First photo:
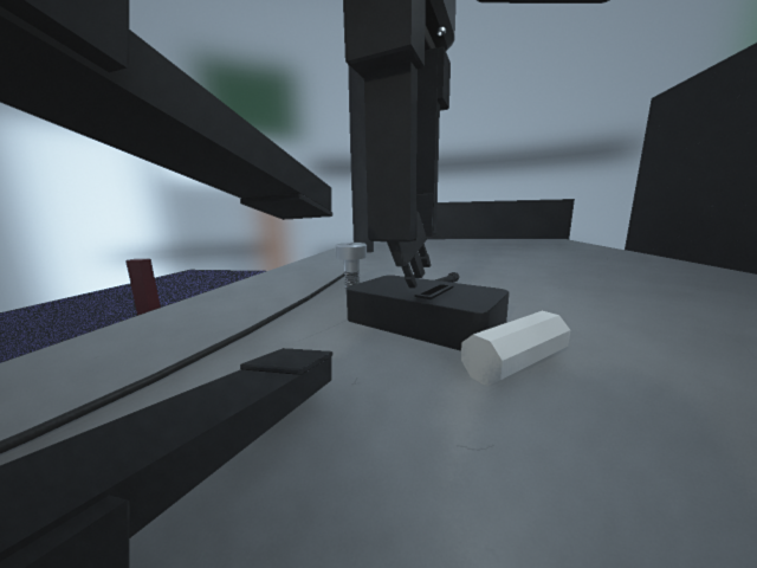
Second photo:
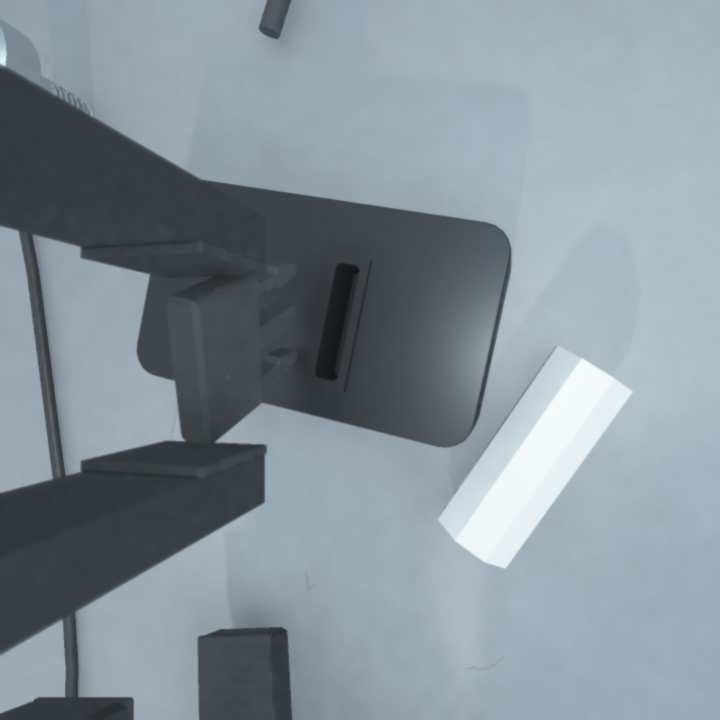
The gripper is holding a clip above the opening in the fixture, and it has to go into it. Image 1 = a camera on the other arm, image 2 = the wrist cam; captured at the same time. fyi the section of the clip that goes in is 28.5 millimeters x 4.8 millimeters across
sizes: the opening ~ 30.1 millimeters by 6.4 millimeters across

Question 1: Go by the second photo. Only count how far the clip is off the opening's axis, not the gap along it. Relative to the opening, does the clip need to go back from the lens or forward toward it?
Forward toward the lens, 10.5 mm.
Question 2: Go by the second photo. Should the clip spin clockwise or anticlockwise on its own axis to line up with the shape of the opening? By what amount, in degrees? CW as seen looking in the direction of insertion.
0°
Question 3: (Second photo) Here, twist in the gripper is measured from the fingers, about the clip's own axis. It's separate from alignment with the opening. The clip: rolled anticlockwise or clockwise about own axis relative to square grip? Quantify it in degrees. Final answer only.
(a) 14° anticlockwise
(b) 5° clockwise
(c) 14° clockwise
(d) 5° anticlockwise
c
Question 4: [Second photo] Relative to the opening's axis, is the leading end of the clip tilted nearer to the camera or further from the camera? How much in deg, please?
nearer, 7°
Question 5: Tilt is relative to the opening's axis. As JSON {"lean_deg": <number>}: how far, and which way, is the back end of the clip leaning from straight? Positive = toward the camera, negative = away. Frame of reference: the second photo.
{"lean_deg": -7}
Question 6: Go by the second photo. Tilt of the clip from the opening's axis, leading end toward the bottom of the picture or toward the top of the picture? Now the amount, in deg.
up, 25°
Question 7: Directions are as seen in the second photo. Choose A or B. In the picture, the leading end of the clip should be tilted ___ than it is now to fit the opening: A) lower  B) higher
A
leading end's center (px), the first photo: (420, 276)
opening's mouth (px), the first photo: (435, 289)
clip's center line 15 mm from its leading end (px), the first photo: (413, 256)
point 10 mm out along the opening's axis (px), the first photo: (435, 274)
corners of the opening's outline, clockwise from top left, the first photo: (419, 294), (440, 284), (449, 285), (429, 295)
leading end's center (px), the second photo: (288, 312)
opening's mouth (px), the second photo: (336, 321)
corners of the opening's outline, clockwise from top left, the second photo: (336, 261), (360, 265), (336, 382), (313, 376)
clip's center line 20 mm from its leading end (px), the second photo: (241, 342)
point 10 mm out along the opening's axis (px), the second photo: (324, 319)
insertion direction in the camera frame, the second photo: [0.25, 0.00, 0.97]
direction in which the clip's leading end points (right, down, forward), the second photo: [0.41, -0.40, 0.82]
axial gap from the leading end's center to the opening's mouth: 7.6 mm
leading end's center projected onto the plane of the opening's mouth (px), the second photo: (299, 314)
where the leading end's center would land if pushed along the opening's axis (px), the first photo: (420, 287)
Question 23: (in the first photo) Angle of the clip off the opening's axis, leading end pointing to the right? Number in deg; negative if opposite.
17
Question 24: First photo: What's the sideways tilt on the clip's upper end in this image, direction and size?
Left, 17°
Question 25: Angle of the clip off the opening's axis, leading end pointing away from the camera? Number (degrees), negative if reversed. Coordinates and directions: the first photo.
21
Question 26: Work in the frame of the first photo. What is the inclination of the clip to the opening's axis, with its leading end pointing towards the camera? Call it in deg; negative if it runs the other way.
-21
